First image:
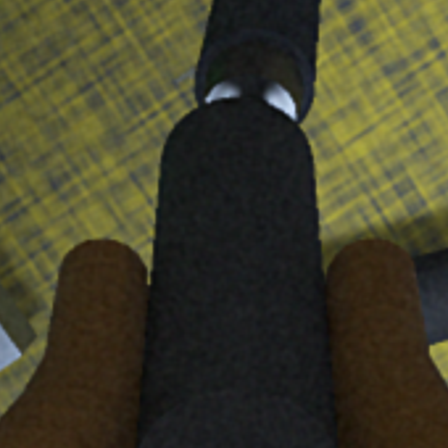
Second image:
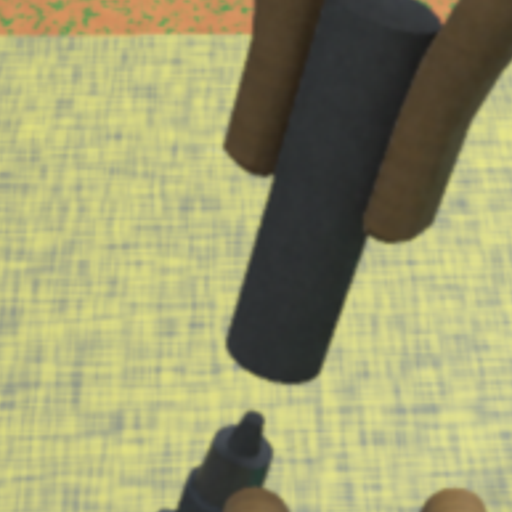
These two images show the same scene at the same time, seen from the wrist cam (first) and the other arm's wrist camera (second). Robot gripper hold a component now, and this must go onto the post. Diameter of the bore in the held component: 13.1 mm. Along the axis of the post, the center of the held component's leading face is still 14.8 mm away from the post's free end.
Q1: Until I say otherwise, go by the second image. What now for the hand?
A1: Tilt the component's tail end 3° right and 3° towards the camera, pivoting on its leading end. Shift the component 0.1 cm right and 0.3 cm away from the camera. Then guide it straight on.
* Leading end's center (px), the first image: (237, 167)
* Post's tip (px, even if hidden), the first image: (246, 140)
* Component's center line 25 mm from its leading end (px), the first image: (237, 281)
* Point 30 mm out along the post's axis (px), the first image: (228, 254)
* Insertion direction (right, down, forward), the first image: [0.06, -0.47, 0.88]
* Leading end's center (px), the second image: (273, 355)
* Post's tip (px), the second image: (254, 417)
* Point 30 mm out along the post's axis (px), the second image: (311, 270)
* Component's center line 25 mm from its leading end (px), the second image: (318, 216)
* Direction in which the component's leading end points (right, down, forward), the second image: [-0.30, 0.73, 0.62]
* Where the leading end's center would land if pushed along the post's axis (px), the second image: (247, 424)
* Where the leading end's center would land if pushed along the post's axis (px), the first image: (245, 116)
